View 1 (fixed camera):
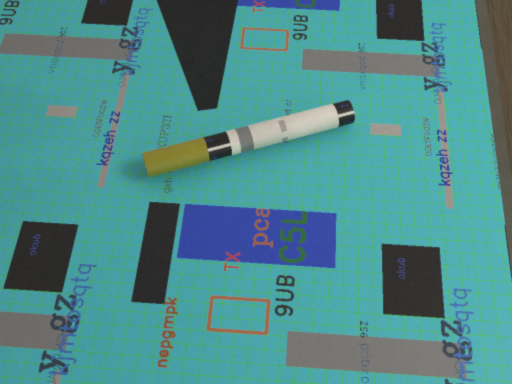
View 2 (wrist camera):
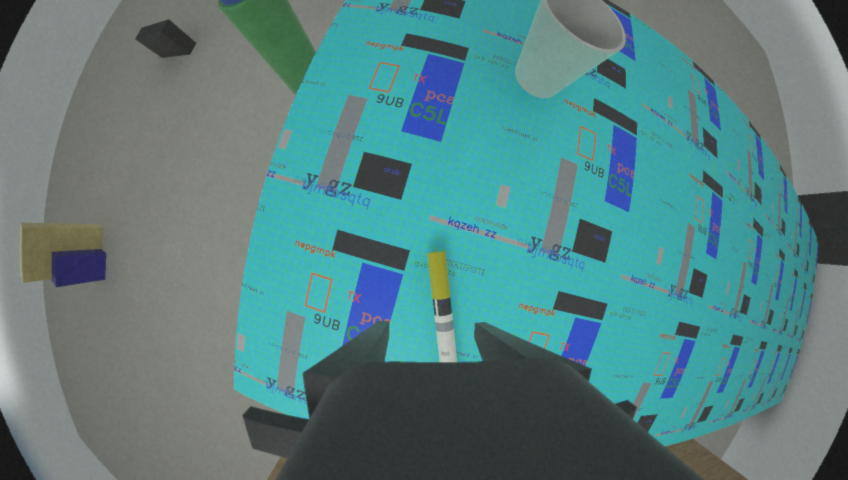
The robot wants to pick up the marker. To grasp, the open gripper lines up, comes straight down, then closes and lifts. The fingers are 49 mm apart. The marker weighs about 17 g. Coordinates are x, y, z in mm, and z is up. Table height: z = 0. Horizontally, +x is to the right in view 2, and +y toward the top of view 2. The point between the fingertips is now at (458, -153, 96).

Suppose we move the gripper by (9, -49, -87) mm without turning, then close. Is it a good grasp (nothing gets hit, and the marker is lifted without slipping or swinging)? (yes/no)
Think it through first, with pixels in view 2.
Open fingertips: (409, 348) and (463, 348)
Their height above the table: 9 mm
Way in: clear.
The fingers overlap it by 7 mm from their tips.
Width at the pads: 15 mm
Once gripped, the pads press on it about 5° from head-on.
Weight: about 17 g
Center of mass: (444, 328), 20 mm horizontally from the middle of where it's gripped
The pads can hold that.
Answer: yes

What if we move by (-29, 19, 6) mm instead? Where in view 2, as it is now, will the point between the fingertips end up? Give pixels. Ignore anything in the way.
(378, 299)

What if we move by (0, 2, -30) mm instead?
(429, 312)

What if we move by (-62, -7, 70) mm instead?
(277, 396)

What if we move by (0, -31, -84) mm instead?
(427, 331)

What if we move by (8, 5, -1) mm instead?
(445, 321)

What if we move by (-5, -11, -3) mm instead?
(423, 344)

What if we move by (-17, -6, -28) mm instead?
(404, 324)

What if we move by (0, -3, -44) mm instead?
(429, 313)
